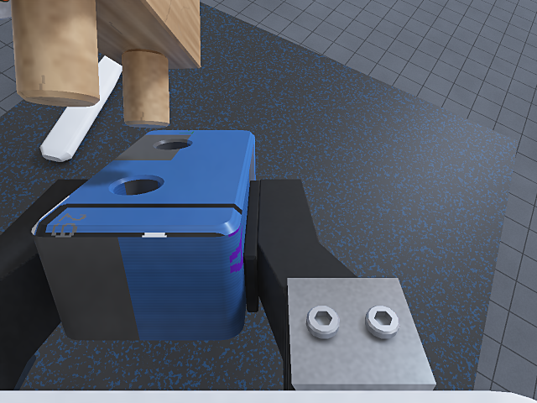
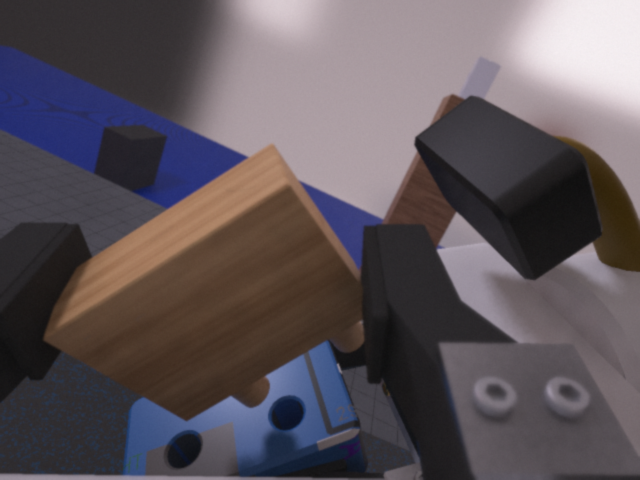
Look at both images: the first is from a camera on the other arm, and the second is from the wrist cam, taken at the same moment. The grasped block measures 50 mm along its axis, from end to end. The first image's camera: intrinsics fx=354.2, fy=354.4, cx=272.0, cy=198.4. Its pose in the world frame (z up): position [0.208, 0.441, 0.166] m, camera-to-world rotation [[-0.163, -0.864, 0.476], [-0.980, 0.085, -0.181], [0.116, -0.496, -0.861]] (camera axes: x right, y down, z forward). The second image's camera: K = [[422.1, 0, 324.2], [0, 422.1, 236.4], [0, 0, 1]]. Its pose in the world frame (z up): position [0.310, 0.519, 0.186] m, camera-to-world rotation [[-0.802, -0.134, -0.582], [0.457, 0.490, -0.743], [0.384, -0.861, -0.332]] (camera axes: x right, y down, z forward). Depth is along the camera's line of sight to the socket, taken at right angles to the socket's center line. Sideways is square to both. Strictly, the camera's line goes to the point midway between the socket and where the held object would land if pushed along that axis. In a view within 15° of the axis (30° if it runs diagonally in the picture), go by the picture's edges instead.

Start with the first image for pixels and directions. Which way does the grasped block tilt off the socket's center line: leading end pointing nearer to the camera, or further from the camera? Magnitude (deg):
18 degrees nearer
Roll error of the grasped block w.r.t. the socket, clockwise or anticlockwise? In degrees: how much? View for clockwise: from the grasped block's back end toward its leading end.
1 degree clockwise
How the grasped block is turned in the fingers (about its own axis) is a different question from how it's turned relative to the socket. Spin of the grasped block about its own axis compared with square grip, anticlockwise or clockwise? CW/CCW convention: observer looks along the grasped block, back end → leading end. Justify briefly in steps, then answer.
Across its leading end, its midline runs from (89, 117) to (140, 117)
Square in the fingers, that would run from (94, 118) to (136, 116)
So it's rolled about 18° anticlockwise
Answer: Anticlockwise
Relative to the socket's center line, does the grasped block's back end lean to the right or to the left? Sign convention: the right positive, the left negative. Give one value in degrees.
+7
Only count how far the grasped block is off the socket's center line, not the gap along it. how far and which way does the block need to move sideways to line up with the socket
6.2 mm right
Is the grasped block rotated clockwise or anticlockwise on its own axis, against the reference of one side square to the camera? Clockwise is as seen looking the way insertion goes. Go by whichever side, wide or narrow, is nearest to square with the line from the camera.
Clockwise
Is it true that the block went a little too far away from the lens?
No
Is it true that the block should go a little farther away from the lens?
Yes
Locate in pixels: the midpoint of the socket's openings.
(157, 161)
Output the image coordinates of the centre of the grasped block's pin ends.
(114, 117)
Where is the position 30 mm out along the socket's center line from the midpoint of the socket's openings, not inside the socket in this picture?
(136, 13)
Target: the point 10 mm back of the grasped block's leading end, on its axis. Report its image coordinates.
(112, 50)
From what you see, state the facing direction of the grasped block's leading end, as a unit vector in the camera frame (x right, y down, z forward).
[0.00, 0.99, 0.10]
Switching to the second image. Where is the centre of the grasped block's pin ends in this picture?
(303, 365)
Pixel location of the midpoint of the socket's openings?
(236, 430)
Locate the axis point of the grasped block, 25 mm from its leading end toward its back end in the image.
(245, 311)
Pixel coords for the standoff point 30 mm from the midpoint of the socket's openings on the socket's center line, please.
(197, 361)
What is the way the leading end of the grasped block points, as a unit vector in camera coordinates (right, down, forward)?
[0.46, 0.64, 0.61]
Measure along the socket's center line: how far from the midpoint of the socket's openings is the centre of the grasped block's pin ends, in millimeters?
14.6 mm
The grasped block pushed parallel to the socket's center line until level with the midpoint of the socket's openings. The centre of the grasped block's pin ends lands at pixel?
(313, 397)
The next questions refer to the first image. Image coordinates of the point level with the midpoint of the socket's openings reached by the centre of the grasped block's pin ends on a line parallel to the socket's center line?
(130, 201)
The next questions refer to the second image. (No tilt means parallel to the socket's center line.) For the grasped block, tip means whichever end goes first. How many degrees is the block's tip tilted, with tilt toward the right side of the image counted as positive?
19°
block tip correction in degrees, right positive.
-19
